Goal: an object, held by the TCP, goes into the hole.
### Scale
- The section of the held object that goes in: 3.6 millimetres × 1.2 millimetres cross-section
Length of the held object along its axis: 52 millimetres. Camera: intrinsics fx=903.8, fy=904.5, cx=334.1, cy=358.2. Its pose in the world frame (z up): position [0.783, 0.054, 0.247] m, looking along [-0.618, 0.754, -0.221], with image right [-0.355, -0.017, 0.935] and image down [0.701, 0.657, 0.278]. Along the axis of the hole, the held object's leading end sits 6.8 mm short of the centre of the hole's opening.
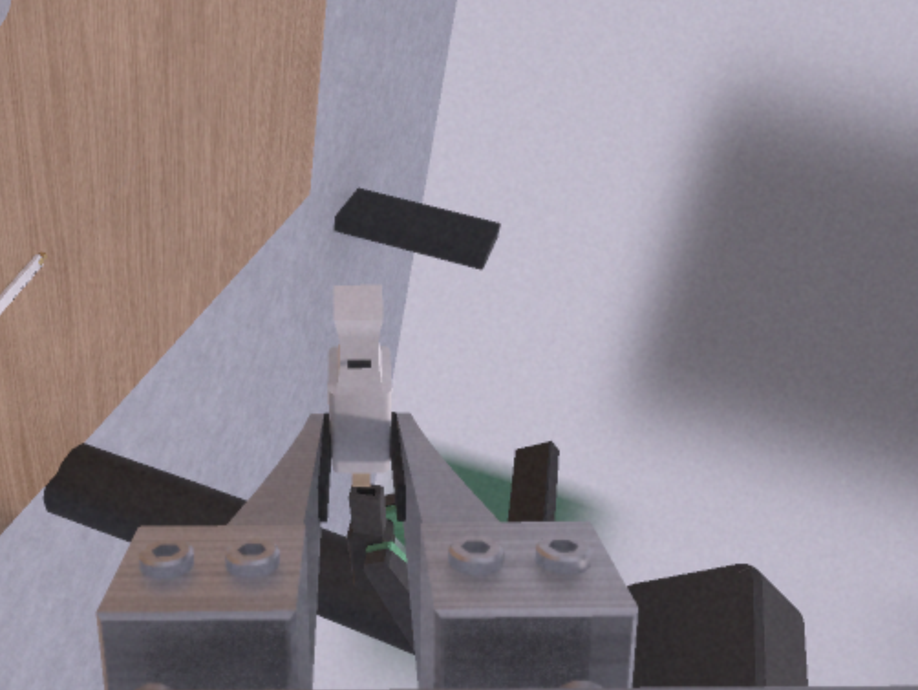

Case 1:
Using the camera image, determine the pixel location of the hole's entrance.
(365, 491)
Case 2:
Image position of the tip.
(361, 484)
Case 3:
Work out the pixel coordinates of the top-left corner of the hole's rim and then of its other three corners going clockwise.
(357, 486), (376, 489), (374, 495), (355, 493)
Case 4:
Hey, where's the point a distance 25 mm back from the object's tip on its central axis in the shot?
(360, 408)
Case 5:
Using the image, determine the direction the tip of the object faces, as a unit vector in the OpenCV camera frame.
[0.03, 0.65, 0.76]
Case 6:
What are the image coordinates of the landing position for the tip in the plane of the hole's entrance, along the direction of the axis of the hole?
(363, 503)
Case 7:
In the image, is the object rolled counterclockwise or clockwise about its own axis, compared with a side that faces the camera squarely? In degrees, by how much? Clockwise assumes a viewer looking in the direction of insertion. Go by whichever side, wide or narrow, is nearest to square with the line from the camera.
Hard to tell from this view: somewhere between 25 deg clockwise and 5 deg counterclockwise. A closer look or another angle would help.
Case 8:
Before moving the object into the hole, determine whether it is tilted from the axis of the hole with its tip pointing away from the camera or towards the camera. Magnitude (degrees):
3 deg away
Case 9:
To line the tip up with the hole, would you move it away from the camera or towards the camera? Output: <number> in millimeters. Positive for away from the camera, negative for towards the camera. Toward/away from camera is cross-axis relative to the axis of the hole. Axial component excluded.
3.0
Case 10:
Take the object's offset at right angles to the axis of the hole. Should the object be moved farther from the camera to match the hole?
Yes
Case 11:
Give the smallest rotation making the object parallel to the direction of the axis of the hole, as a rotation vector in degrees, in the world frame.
[4, 0, -2]
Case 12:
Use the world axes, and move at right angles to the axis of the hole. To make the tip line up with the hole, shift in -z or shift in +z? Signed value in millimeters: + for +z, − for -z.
-0.6
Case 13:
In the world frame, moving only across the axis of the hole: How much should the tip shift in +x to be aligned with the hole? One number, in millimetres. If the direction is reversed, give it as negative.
-3.1
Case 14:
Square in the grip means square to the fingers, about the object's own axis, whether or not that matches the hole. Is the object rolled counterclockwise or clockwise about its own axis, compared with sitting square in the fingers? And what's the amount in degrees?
Unclear from this view: somewhere between 27 deg clockwise and 4 deg counterclockwise. I'd look again from closer, or from another side.
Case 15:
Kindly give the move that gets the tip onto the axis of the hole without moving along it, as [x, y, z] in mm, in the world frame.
[-3.1, 0.1, -0.6]
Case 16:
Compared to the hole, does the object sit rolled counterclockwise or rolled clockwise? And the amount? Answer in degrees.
Hard to tell from this view: somewhere between 8 deg clockwise and 22 deg counterclockwise. A closer look or another angle would help.
